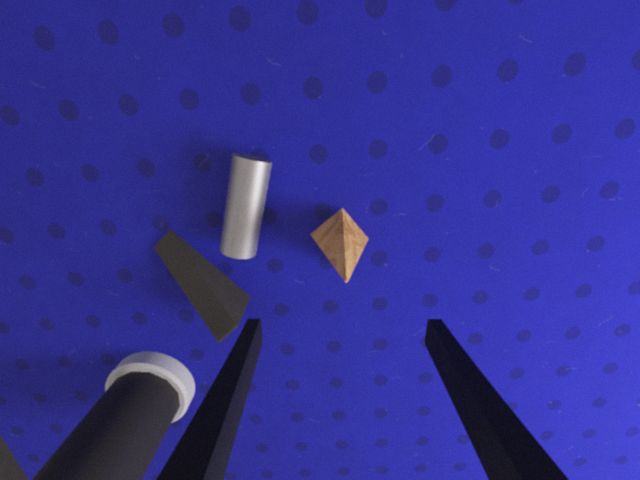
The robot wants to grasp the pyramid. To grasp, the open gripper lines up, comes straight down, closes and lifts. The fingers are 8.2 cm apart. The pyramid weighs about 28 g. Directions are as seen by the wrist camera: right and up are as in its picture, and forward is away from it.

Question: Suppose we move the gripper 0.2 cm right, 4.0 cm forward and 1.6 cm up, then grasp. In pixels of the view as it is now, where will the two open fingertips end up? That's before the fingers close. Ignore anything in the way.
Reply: (277, 286) and (406, 286)

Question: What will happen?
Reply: The fingers miss it, and close on air.
